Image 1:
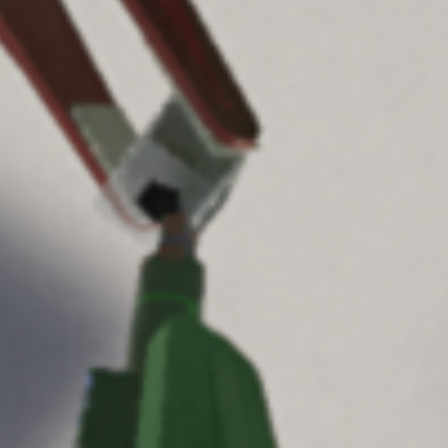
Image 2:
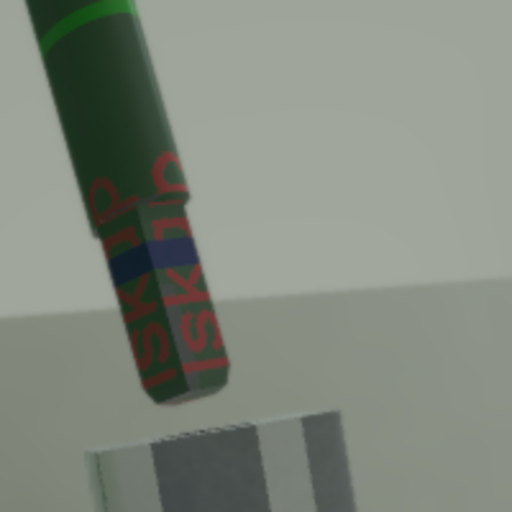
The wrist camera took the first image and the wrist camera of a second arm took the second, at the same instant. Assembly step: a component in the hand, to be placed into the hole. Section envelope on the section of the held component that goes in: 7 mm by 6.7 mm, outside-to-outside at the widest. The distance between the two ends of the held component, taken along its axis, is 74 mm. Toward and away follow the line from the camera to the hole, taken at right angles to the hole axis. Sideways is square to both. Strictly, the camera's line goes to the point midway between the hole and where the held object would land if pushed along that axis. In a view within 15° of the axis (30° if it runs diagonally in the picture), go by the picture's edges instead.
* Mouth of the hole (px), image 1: (159, 202)
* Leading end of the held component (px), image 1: (178, 226)
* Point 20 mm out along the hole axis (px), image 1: (129, 255)
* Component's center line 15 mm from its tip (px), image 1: (173, 269)
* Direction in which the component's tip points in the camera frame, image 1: [0.04, -0.46, 0.89]
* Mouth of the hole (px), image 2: (205, 430)
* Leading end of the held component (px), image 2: (192, 396)
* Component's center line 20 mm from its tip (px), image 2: (121, 150)
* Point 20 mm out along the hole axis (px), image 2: (157, 162)
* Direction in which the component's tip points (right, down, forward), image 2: [0.28, 0.96, -0.02]
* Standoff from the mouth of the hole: 2.7 mm
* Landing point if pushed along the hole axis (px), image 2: (198, 430)
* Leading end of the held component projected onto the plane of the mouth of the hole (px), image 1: (181, 219)
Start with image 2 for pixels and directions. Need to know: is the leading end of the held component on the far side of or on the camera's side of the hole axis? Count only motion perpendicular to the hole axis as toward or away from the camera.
Far side
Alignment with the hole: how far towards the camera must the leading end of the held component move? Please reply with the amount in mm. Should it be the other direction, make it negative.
4.8
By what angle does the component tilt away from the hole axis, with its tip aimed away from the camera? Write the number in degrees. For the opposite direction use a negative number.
-8
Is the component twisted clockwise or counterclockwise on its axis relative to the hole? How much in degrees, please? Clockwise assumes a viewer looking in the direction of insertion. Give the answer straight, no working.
27° counterclockwise
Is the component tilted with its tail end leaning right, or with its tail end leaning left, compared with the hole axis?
Left
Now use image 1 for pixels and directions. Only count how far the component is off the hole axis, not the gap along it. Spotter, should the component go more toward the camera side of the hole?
Yes
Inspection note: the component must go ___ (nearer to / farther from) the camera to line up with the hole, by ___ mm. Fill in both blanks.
Nearer to, 0.8 mm
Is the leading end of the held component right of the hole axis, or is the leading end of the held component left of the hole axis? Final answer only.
Right
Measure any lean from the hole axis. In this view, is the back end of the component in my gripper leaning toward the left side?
No
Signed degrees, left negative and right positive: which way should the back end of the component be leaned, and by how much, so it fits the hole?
-9°
